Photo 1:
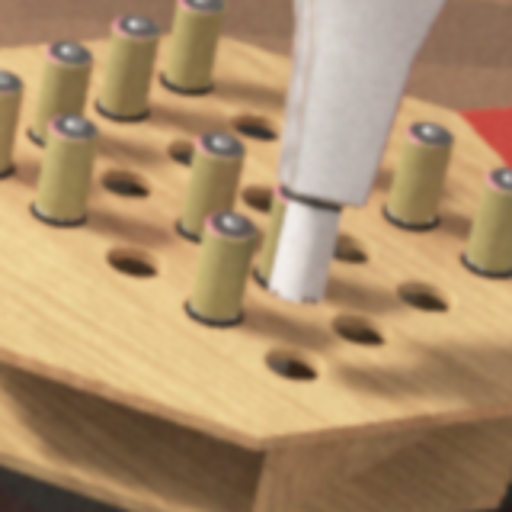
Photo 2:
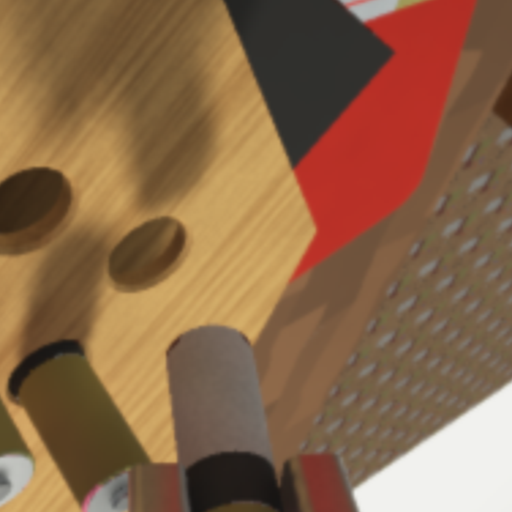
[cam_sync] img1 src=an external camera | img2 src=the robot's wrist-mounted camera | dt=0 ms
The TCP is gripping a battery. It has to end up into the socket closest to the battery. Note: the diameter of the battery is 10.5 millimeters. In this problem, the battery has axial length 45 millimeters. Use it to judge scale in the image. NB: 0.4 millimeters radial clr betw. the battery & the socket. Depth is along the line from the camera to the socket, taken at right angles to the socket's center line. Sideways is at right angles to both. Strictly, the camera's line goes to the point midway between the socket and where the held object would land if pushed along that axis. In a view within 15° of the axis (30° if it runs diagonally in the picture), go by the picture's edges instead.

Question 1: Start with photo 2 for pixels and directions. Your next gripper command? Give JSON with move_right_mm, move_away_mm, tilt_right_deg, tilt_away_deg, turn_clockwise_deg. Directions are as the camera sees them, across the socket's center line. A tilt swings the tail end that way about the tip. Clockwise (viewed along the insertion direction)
{"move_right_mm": 1.2, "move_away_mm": -2.7, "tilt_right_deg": 20, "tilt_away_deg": 15, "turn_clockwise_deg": 0}
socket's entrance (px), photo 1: (294, 362)
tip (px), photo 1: (294, 298)
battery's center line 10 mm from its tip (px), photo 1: (306, 248)
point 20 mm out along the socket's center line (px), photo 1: (314, 278)
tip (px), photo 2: (208, 352)
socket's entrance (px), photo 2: (149, 255)
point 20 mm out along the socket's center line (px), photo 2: (233, 369)
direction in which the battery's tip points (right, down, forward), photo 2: [-0.10, -0.73, 0.68]
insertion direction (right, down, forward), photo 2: [-0.50, -0.69, 0.53]
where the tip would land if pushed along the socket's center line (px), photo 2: (149, 271)
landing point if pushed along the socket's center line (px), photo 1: (280, 361)
